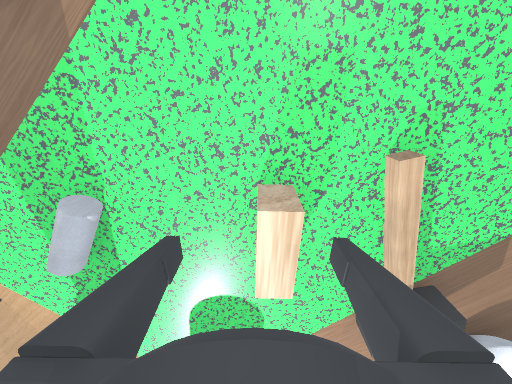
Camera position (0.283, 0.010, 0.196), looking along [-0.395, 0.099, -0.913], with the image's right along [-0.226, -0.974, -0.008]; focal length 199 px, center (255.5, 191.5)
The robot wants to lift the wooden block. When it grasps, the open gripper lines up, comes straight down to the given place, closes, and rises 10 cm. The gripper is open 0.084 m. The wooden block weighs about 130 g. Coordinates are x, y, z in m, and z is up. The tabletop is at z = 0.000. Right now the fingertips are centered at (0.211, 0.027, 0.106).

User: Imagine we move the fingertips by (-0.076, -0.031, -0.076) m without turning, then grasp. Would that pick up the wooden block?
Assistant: No.
